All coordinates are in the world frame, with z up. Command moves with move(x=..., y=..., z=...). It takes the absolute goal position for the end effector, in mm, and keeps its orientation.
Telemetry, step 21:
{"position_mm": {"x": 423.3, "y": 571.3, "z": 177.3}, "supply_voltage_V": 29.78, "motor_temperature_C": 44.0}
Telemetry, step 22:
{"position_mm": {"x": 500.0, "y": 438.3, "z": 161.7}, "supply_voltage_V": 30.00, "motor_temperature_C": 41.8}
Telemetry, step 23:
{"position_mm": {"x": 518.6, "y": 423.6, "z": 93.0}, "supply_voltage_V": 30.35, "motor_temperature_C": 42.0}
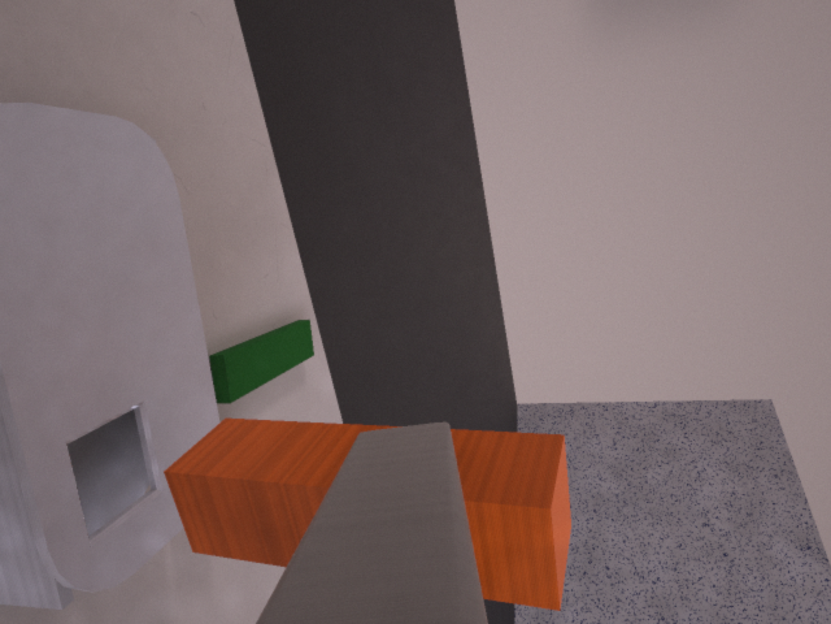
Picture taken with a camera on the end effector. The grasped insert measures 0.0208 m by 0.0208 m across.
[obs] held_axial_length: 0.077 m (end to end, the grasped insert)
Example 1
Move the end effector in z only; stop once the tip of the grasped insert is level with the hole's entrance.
move(x=518.6, y=423.6, z=73.5)
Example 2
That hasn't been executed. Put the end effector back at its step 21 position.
move(x=423.3, y=571.3, z=177.3)
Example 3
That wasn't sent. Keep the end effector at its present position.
move(x=518.6, y=423.6, z=93.0)
